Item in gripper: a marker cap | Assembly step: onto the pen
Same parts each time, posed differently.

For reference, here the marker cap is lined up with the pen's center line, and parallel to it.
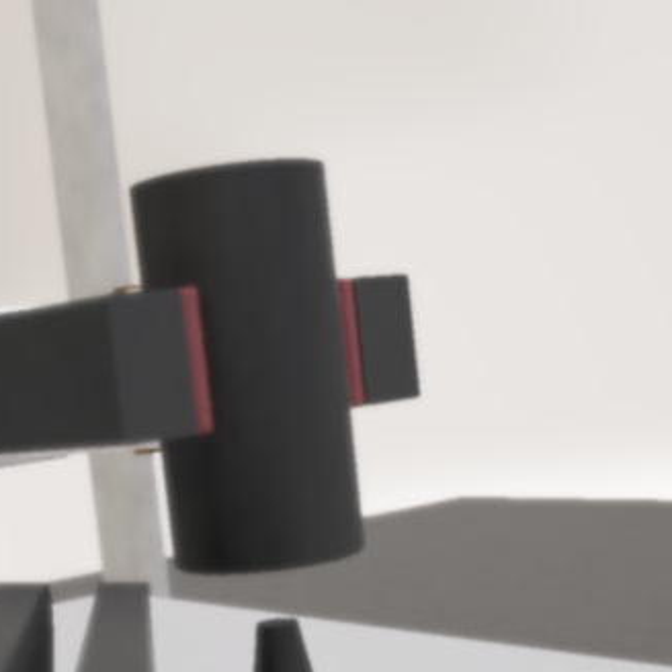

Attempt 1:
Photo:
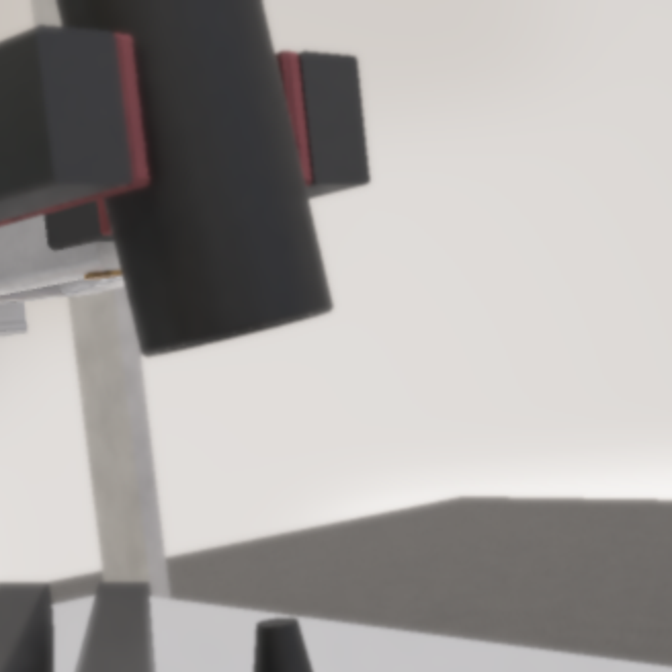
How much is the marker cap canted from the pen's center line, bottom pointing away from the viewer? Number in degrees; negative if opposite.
-1

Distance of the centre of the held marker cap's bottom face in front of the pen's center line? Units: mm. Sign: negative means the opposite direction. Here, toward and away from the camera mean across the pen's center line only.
1.6

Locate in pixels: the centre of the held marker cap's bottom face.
[237, 334]
